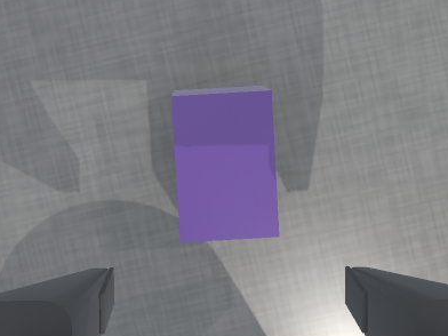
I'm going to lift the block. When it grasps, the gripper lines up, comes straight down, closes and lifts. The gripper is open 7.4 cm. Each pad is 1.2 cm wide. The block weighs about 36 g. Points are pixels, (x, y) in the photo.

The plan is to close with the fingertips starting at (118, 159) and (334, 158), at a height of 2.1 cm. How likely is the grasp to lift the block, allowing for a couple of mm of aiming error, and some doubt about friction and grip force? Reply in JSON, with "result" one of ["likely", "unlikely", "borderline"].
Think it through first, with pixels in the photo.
Way in: clear.
The fingers overlap it by 0.3 cm from their tips.
Width at the pads: 3.3 cm
Once gripped, the pads press on it head-on.
Weight: about 36 g
Center of mass: (223, 159), 0.2 cm horizontally from the middle of where it's gripped
The pads can hold that.
Answer: {"result": "likely"}
